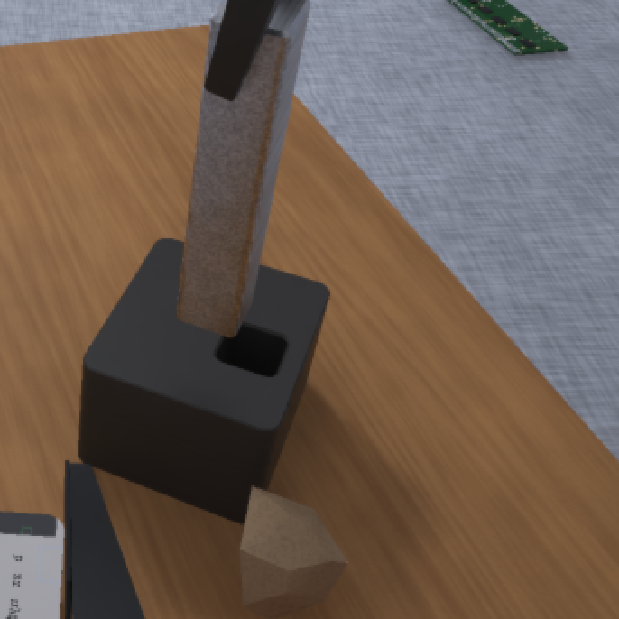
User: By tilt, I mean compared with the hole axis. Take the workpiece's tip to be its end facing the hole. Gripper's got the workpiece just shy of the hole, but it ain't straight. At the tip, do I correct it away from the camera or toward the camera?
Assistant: Toward
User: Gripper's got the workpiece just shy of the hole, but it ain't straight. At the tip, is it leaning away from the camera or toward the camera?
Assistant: Away
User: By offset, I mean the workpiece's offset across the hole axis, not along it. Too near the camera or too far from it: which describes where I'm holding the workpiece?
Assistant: Too near the camera.
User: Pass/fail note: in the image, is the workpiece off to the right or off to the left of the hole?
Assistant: Off to the left
